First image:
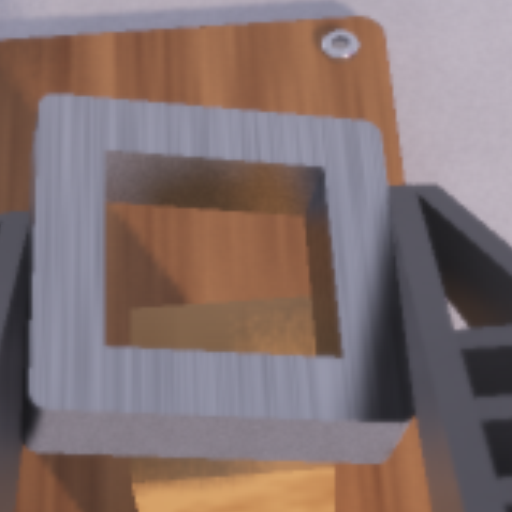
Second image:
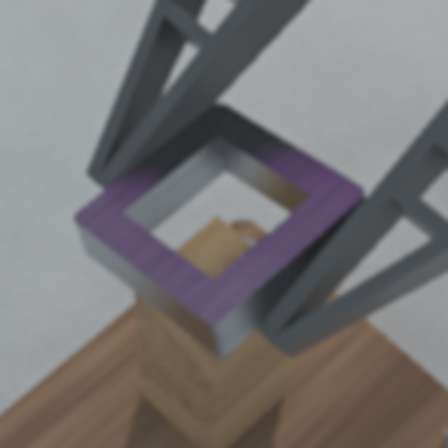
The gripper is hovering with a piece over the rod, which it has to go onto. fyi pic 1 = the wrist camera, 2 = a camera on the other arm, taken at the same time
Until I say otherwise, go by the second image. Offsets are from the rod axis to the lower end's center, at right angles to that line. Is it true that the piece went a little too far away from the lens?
No
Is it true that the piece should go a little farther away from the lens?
Yes
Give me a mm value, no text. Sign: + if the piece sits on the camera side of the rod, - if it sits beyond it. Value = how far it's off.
0.7
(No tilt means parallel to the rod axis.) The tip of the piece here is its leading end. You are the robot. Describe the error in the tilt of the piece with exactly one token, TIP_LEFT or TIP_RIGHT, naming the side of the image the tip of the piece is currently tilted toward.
TIP_RIGHT
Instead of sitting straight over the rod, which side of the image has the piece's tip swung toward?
Right
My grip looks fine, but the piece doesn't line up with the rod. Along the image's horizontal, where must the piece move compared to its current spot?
To the left of it.
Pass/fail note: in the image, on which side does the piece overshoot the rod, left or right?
Right
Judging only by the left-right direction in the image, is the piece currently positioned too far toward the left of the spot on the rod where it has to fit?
No
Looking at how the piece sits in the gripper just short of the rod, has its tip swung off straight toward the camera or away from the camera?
Its tip has swung 9.6° toward the camera.
